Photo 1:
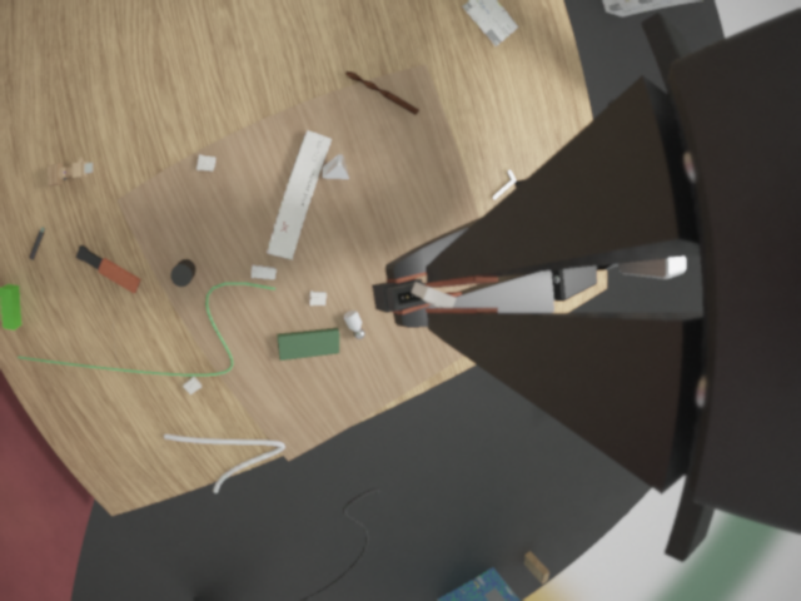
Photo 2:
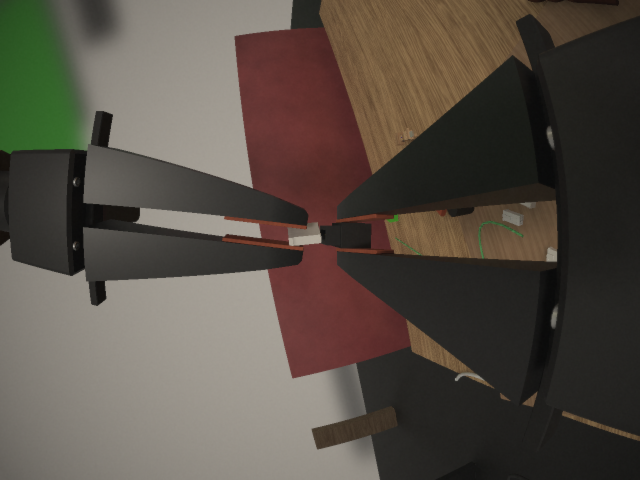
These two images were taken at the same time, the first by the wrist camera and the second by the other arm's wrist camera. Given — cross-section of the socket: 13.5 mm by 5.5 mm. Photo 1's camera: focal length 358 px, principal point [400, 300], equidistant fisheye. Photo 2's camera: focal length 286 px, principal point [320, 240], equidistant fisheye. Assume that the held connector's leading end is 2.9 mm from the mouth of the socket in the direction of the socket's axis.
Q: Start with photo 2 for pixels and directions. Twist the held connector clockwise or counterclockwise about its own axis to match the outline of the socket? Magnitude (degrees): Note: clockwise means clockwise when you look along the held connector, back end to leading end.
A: 29° counterclockwise

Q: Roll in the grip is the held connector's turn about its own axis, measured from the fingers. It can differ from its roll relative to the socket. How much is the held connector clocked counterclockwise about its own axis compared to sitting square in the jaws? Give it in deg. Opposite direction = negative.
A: -20

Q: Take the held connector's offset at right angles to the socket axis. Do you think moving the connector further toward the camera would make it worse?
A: Yes

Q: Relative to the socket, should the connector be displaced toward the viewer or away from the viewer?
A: Away from the viewer

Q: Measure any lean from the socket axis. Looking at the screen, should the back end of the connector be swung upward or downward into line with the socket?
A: upward

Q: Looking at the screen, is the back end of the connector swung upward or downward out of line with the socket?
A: downward
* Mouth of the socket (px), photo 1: [411, 296]
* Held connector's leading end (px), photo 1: [425, 291]
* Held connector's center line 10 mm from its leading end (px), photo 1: [434, 296]
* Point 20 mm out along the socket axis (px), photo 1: [431, 300]
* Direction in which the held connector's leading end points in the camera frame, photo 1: [-0.33, -0.21, 0.92]
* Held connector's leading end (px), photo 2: [319, 232]
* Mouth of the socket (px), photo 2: [322, 234]
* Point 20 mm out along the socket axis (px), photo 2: [285, 234]
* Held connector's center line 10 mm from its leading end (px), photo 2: [300, 234]
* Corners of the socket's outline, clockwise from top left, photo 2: [320, 229], [325, 229], [325, 240], [320, 239]
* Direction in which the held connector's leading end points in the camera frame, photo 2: [0.99, -0.10, 0.10]
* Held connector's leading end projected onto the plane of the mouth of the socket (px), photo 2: [325, 232]
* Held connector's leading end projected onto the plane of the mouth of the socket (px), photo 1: [422, 291]

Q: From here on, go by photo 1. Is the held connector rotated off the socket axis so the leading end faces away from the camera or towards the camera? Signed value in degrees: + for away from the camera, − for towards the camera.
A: +3
